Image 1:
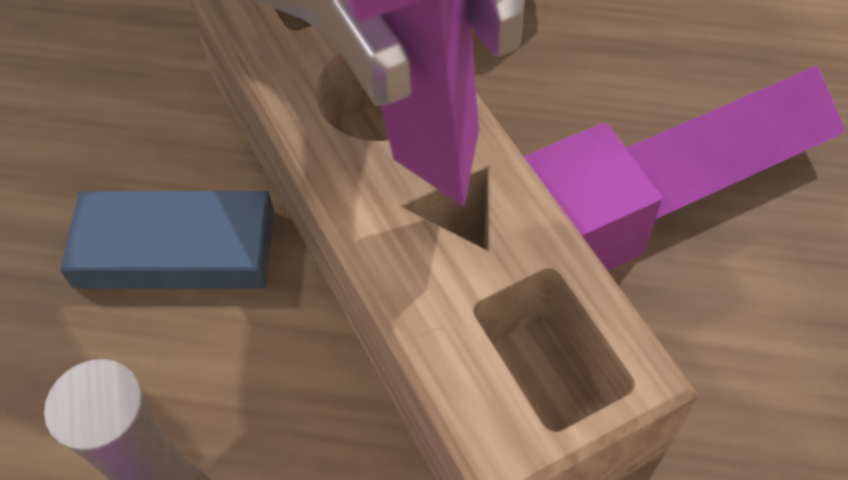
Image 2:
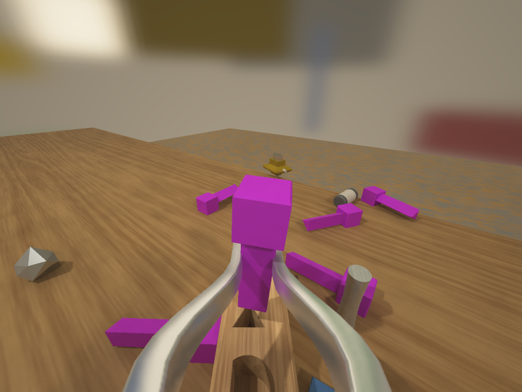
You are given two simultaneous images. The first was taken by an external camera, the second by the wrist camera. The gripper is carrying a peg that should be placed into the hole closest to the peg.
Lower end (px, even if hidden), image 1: (445, 168)
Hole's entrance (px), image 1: (459, 206)
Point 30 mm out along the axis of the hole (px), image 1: (460, 119)
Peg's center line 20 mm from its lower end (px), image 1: (437, 106)
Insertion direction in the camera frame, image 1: [0.02, 0.52, 0.85]
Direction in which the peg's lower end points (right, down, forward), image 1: [0.10, 0.50, 0.86]
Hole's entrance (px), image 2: (249, 317)
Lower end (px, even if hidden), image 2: (253, 303)
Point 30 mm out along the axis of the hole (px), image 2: (248, 288)
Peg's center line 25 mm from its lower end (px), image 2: (256, 276)
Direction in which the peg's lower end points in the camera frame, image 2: [-0.08, 0.88, 0.46]
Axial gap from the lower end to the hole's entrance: 16.0 mm
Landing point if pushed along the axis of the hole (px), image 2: (253, 318)
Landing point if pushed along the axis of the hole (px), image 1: (446, 212)
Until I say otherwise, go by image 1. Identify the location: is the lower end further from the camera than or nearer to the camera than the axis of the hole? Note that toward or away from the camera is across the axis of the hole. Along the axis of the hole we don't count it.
Nearer
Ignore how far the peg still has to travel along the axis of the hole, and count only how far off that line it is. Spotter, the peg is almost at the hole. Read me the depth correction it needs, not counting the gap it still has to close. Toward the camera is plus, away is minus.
-1.3 mm
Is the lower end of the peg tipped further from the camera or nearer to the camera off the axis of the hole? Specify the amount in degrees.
1° further
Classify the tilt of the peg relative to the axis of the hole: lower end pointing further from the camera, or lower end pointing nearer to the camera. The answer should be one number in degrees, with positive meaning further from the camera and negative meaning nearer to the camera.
1
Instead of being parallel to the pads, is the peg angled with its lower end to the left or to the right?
Right
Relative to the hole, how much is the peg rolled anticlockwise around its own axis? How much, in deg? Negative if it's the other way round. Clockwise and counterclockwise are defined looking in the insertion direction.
-9
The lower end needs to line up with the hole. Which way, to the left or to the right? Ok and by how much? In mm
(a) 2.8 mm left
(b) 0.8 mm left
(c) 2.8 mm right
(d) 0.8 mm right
c
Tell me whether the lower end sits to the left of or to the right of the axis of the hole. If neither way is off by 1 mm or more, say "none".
Left
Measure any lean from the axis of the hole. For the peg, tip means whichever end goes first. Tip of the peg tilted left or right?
Right
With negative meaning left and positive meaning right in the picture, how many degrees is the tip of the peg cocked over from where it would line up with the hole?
4°
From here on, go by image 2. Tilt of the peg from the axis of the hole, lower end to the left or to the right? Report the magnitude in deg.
4° left
